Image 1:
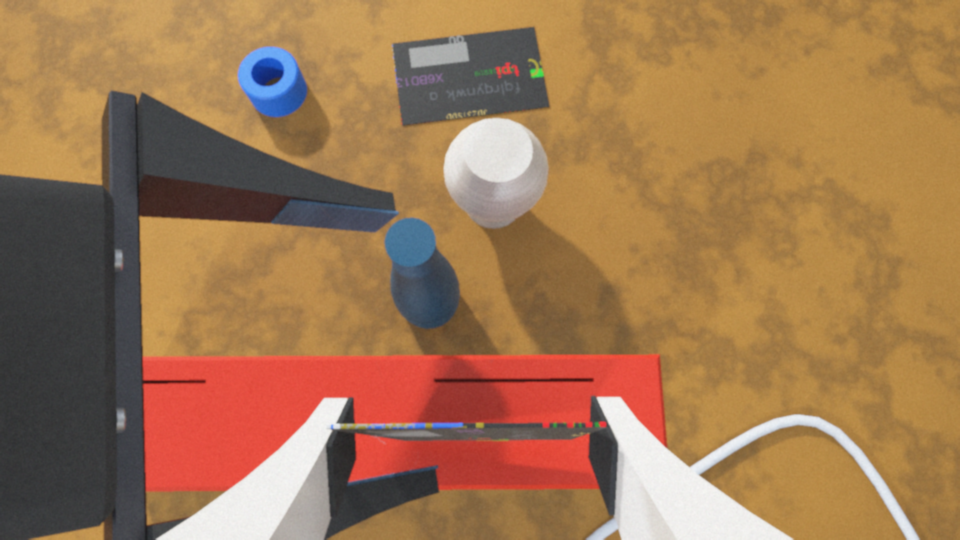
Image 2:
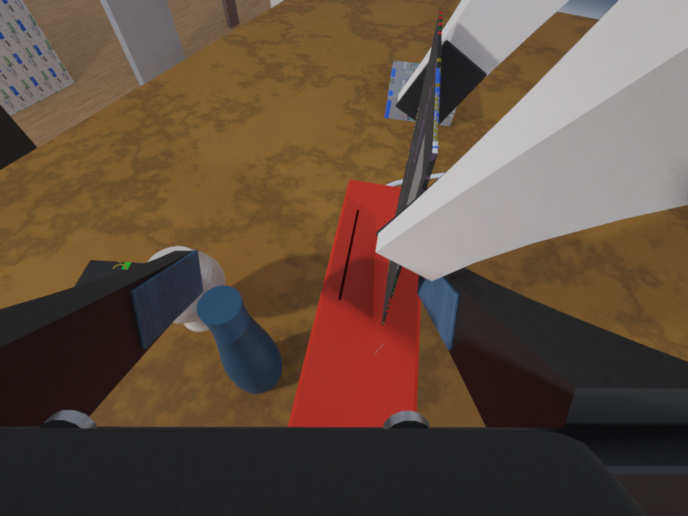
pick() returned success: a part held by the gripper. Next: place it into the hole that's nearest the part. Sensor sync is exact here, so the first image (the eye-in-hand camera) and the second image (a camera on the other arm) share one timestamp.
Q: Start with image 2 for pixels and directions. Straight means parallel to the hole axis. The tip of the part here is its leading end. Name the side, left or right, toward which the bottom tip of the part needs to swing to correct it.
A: left

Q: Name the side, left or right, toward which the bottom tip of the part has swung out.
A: right

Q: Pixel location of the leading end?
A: [389, 267]

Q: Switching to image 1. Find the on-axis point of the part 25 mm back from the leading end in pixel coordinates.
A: [482, 436]

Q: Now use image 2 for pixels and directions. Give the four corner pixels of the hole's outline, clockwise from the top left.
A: [356, 210], [359, 211], [341, 298], [338, 297]

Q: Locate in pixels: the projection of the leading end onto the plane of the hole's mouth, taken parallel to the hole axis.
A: [387, 273]

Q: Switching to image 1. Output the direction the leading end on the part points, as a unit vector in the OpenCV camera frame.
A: [0.07, 0.29, 0.95]

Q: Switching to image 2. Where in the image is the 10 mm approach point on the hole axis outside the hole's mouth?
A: [351, 236]

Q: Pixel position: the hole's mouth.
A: [349, 250]

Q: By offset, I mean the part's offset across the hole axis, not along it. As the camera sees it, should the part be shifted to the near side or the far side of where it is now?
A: the far side

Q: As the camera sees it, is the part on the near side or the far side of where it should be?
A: the near side

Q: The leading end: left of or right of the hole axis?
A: Right

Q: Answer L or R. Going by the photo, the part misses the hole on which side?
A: R

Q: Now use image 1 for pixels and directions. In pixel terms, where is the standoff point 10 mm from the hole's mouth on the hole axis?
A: [515, 377]

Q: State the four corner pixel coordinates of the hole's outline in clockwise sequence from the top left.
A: [436, 378], [590, 378], [591, 381], [436, 382]

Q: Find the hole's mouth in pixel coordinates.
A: [513, 380]

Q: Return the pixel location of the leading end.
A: [487, 439]

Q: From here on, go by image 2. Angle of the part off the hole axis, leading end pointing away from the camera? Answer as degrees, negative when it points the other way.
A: 4

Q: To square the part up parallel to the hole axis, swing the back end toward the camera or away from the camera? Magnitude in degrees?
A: 4 degrees away

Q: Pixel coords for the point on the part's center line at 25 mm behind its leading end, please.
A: [397, 234]

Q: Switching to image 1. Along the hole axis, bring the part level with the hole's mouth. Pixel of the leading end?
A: [486, 438]

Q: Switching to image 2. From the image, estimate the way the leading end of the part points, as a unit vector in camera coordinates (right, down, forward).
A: [0.00, 0.52, 0.85]

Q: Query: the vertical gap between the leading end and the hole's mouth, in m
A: 0.0046

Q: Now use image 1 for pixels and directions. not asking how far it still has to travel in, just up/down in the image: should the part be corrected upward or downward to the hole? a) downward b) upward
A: b

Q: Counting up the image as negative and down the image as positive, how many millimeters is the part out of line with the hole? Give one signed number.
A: +19.2 mm
